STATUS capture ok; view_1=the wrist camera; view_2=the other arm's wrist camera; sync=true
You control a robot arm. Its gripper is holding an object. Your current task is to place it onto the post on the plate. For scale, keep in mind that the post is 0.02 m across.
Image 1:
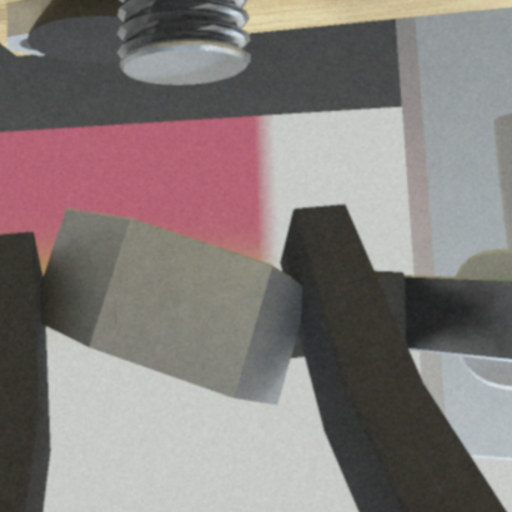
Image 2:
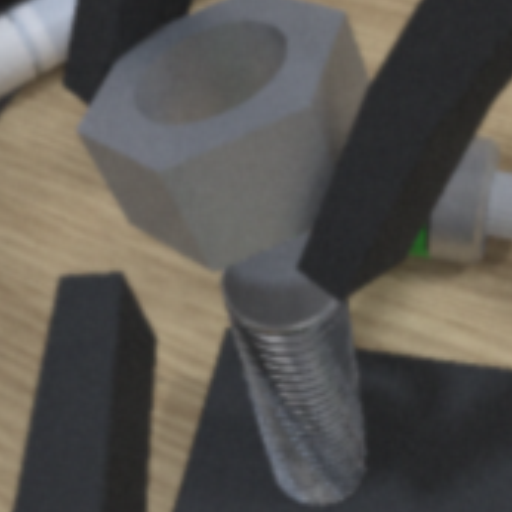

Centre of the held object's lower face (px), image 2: (256, 170)
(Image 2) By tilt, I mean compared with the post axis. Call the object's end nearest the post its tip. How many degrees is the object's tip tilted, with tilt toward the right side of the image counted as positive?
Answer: 11°
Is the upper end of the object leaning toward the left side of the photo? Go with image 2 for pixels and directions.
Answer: Yes
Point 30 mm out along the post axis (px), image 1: (187, 268)
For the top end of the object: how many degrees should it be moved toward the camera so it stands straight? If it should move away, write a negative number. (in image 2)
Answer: +14°
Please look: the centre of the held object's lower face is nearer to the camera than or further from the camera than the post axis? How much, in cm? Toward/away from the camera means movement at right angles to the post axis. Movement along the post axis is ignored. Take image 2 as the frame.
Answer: 0.1 cm nearer
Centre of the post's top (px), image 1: (183, 68)
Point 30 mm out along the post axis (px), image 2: (258, 151)
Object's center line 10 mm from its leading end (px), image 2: (229, 113)
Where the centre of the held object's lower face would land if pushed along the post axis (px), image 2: (277, 279)
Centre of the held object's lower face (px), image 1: (186, 247)
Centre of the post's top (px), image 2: (282, 275)
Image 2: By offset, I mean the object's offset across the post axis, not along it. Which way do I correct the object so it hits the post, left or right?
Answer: right
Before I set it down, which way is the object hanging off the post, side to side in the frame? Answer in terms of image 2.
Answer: Left
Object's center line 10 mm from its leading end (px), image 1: (165, 313)
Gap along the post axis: 2.7 cm
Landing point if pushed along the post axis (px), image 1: (183, 70)
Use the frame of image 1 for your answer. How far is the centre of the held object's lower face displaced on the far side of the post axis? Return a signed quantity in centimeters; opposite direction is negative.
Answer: 0.1
